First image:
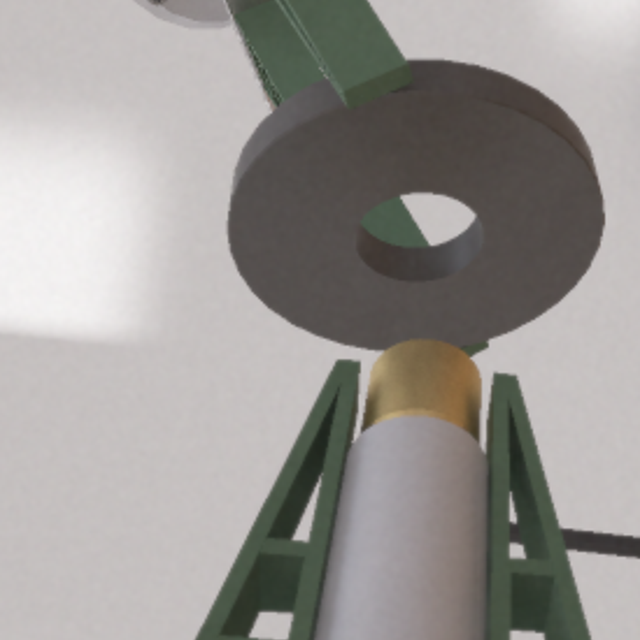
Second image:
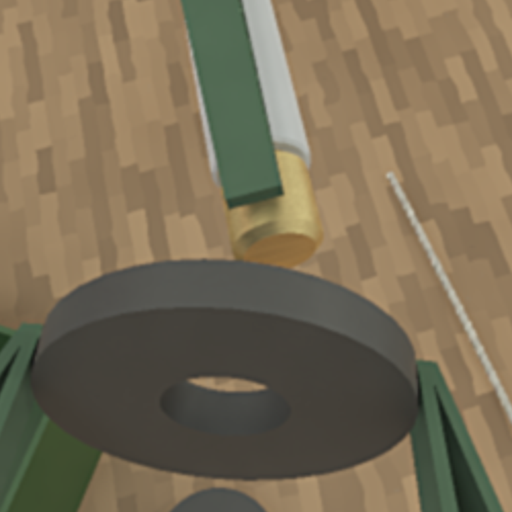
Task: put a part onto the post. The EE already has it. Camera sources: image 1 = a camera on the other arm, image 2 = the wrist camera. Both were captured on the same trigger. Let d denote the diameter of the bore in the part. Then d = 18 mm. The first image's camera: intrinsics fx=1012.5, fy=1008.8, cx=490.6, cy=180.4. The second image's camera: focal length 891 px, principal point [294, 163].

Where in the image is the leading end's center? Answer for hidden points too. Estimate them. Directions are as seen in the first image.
[419, 239]

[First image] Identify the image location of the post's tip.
[426, 375]

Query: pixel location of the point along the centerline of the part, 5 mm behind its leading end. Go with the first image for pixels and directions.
[418, 214]

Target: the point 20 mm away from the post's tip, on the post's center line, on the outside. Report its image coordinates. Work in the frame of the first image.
[435, 285]

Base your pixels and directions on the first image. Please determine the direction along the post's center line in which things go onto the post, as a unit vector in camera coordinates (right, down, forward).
[-0.01, 0.50, -0.87]

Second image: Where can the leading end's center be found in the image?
[229, 362]

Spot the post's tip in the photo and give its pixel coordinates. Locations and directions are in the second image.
[280, 252]

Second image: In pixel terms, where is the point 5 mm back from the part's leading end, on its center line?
[226, 395]

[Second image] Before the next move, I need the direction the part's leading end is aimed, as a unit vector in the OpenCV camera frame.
[0.05, -0.76, 0.65]

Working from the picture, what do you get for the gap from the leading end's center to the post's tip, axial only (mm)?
16.7 mm

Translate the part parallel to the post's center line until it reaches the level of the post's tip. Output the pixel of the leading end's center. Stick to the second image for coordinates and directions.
[213, 261]

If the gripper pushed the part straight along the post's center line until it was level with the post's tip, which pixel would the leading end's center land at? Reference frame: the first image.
[410, 312]

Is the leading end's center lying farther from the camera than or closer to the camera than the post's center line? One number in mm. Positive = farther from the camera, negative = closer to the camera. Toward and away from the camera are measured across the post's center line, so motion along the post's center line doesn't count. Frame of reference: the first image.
-10.0

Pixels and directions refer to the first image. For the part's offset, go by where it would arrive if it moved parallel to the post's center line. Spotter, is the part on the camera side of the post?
Yes

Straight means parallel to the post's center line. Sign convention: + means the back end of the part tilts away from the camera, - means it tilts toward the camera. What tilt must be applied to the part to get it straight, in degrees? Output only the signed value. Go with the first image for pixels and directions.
+13

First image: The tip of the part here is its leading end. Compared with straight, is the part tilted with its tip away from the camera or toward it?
It's tilted with its tip away from the camera.

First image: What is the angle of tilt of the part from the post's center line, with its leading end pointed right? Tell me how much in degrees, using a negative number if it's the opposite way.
7

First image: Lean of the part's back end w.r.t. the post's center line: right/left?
Left

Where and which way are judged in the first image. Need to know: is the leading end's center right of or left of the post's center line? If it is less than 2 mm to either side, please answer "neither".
Left

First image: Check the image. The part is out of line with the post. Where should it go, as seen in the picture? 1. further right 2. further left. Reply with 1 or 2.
1

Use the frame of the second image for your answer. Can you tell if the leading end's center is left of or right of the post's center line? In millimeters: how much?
Left, 10.4 mm

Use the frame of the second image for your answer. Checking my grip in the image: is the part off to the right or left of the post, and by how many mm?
Left, 10.4 mm
